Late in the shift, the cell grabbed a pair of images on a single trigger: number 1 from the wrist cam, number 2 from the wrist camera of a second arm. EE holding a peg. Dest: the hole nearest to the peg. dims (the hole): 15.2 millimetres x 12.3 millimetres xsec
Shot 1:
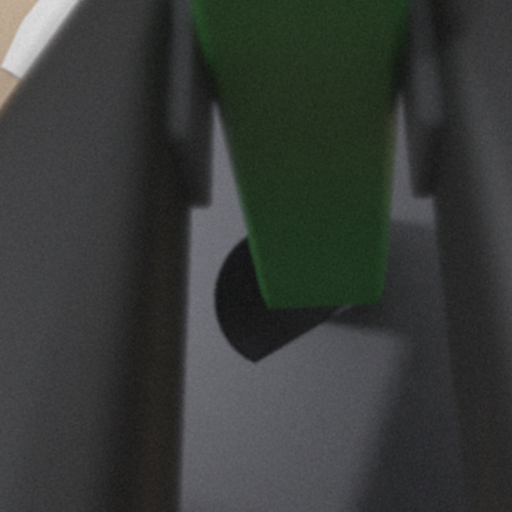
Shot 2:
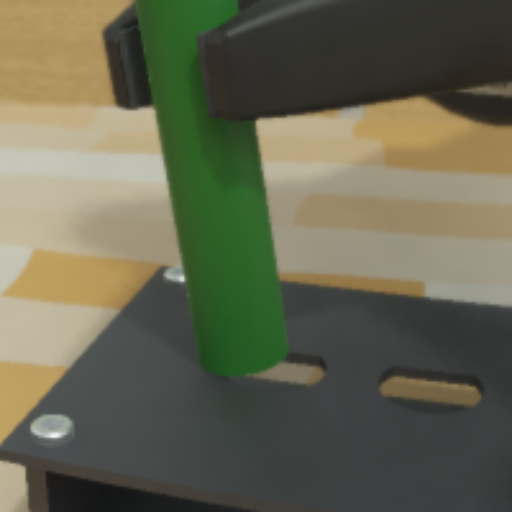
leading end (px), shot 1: (321, 270)
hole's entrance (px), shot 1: (284, 293)
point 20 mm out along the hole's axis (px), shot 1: (246, 247)
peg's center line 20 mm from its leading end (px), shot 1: (315, 191)
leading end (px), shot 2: (244, 353)
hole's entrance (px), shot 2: (274, 365)
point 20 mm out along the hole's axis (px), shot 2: (277, 238)
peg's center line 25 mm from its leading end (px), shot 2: (218, 194)
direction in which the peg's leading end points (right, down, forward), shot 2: [0.16, 0.94, 0.31]
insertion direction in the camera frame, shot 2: [0.01, 0.95, 0.31]
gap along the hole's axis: 1.2 mm
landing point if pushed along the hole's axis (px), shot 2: (243, 360)
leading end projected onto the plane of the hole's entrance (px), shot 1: (323, 272)

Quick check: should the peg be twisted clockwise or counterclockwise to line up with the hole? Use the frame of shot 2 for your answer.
counterclockwise

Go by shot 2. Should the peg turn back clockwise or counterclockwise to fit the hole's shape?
counterclockwise

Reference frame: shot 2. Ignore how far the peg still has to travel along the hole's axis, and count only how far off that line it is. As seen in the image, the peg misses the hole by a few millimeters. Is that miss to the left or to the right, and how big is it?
To the left, 4.4 mm

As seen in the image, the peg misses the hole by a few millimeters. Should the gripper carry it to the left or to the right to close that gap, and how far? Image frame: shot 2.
To the right, 4.4 mm

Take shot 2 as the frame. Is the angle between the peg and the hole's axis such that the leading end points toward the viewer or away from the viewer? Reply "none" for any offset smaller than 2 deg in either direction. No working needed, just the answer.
none

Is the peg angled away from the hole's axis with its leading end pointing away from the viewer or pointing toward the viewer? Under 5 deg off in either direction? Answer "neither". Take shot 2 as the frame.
neither

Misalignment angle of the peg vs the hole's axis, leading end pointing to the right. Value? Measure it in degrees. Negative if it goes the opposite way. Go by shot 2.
+9

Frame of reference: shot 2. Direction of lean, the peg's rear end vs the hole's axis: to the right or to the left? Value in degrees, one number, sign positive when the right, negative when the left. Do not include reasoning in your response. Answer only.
-9

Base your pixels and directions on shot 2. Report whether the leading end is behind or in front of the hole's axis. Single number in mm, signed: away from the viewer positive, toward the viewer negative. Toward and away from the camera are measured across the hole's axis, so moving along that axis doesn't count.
+1.3
